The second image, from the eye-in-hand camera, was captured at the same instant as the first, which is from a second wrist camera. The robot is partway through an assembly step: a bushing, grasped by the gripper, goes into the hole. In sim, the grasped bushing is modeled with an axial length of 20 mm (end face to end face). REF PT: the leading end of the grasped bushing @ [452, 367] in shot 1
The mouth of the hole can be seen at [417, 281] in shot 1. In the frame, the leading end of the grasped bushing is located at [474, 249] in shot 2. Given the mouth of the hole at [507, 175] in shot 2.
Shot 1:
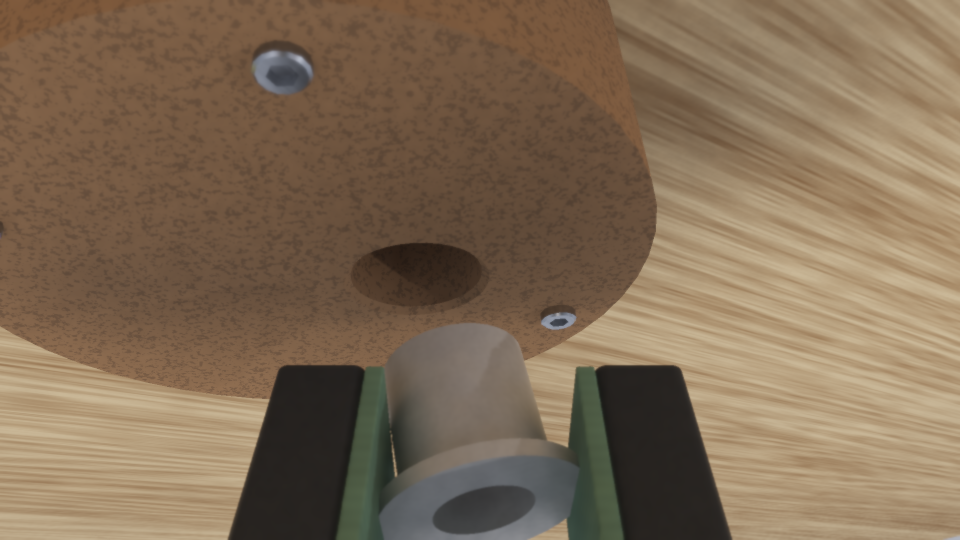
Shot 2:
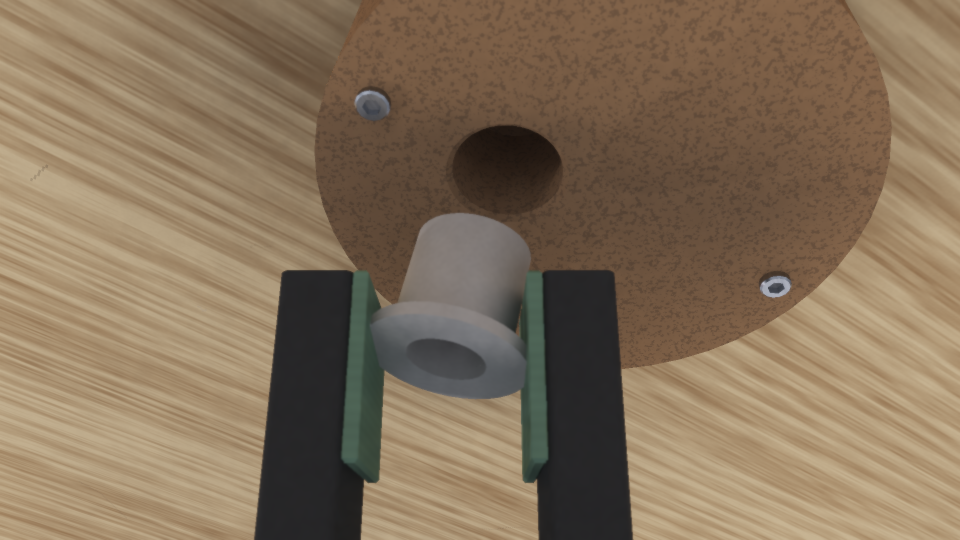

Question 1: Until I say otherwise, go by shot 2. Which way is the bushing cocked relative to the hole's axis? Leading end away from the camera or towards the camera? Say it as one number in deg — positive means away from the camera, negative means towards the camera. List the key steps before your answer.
If it were straight, the bushing would be seen about 43° from end-on
It's seen about 55° from end-on
Its rear end leans 55 - 43 = 12° away from the camera, so its leading end points towards the camera
So: -12
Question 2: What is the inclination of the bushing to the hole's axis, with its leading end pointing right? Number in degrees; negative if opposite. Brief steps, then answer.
Leading end at [474, 249]
10 mm back along its center line: [460, 302]
If it were straight, that would be at [468, 295]
The difference has a component of 7.1 px left
At about 6.63 px/mm, that's 7.1 / 6.63 = 1.1 mm
Its rear end leans asin(1.1 / 10) = 6° that way, so its leading end points right
So: 6
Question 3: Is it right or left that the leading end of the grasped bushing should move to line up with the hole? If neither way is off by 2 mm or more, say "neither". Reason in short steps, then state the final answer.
Leading end at [474, 249], hole at [507, 175]
Gap along the axis ≈ 15.1 mm
Pushed straight in, it lands at [481, 190]
Its miss has a component of 23.6 px left
Scale that way ≈ 5.84 px/mm
Offset = 23.6 / 5.84 = 4.0 mm
So: right
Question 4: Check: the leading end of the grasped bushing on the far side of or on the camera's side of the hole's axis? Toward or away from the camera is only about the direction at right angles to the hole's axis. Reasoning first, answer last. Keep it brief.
Shot 2: leading end at [474, 249], hole at [507, 175]
Shot 1: leading end at [452, 367], hole at [417, 281]
Let g be the gap along the axis, d the offset away from shot 2's camera, and s the offset to the right in shot 2
s ≈ -4.0 mm
In shot 2 it looks 12.2 mm out along the axis: 0.61 g + 0.79 d + 0.02 s = 12.2
In shot 1 it looks 11.4 mm out along the axis: 0.87 g - 0.49 d - 0.01 s = 11.4
Solving: g = 15.2 mm, d = 3.8 mm
So: far side
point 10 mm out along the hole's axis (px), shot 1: [420, 344]
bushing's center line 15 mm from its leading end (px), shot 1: [475, 471]
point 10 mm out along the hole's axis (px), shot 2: [503, 213]
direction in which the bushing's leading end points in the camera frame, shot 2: [0.20, -0.81, 0.55]
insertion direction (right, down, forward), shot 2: [0.08, -0.70, 0.71]
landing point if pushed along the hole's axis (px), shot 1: [446, 267]
